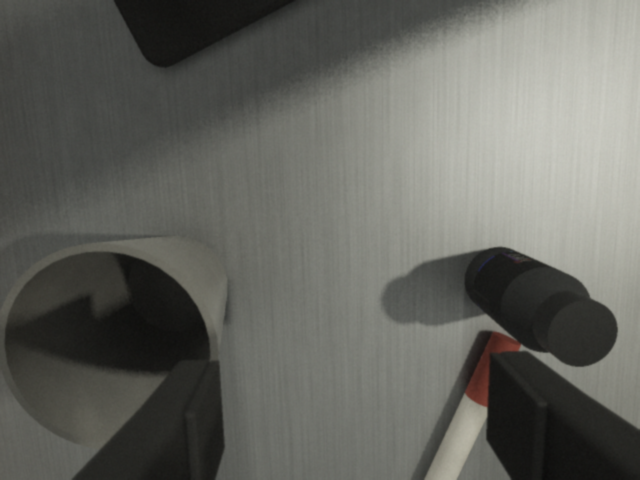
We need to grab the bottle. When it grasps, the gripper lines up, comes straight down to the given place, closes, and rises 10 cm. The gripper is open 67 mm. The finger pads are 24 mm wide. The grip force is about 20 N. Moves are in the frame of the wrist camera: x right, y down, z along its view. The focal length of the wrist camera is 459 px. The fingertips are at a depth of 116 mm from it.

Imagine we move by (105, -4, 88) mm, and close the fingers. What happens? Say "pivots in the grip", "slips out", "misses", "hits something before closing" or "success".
success
